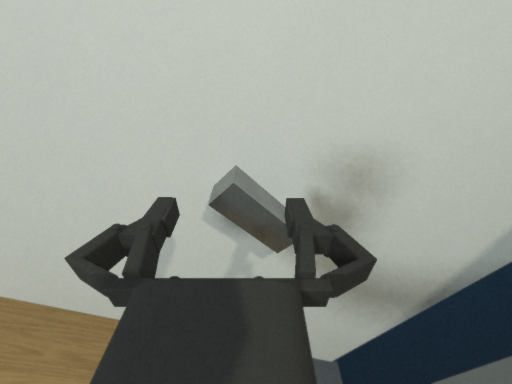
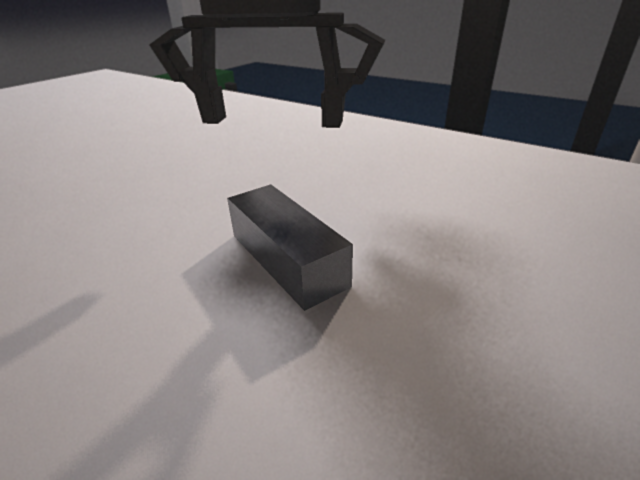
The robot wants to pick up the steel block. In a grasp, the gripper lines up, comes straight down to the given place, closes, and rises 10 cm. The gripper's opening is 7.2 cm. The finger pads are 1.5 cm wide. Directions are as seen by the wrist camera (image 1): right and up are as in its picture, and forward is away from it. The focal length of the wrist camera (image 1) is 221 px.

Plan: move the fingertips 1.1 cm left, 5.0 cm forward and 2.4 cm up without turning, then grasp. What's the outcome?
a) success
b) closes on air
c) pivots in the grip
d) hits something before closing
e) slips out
e

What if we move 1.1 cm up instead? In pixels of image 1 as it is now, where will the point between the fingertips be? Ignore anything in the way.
(231, 189)

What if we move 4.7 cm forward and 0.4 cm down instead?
(237, 207)
